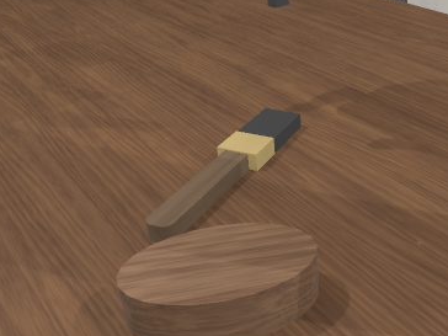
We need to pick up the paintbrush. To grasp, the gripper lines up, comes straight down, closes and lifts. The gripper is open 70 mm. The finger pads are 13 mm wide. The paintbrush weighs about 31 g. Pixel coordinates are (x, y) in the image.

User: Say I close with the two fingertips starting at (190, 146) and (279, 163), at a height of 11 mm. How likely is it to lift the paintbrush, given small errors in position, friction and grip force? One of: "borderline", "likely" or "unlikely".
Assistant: borderline
